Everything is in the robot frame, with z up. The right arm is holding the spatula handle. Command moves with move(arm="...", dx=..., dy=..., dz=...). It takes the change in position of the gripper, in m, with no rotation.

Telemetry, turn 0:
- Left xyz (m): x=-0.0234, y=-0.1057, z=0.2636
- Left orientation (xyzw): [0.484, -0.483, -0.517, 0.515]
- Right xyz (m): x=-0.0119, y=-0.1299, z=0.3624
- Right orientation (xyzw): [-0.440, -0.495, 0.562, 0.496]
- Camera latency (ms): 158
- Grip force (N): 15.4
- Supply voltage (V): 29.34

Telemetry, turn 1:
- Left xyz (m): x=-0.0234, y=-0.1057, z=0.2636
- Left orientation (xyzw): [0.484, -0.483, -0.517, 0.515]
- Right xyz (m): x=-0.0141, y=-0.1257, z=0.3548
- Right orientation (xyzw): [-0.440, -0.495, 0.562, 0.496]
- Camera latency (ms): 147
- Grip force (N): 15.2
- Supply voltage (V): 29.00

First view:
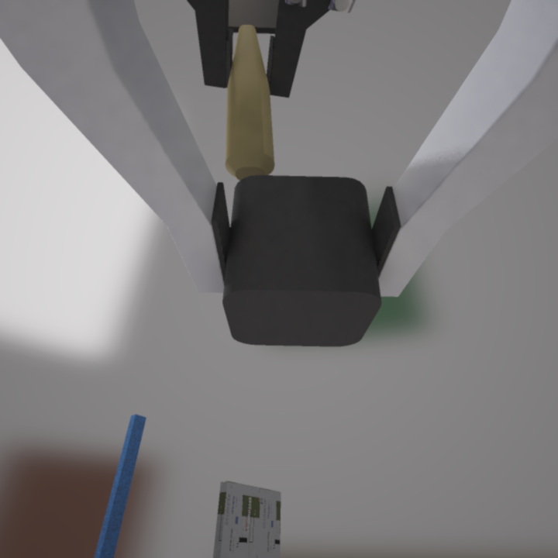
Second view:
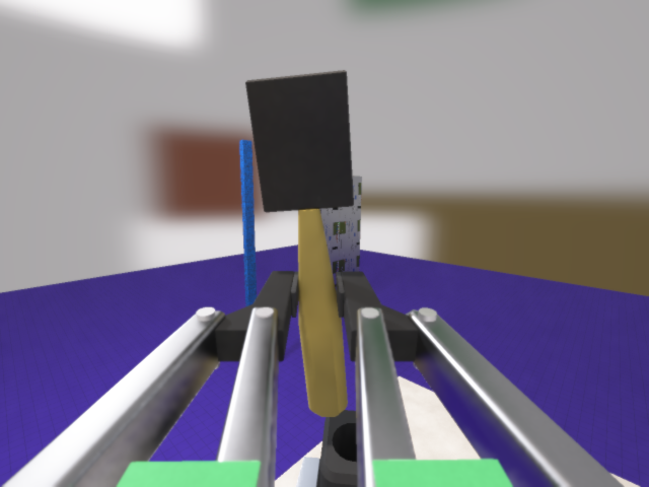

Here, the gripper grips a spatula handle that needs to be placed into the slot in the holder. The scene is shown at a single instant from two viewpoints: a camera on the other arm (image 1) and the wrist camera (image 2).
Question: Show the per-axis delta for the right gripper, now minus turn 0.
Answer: x=-0.0022, y=0.0042, z=-0.0076

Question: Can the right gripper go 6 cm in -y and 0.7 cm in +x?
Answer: move(arm="right", dx=0.0070, dy=-0.0600, dz=0.0000)
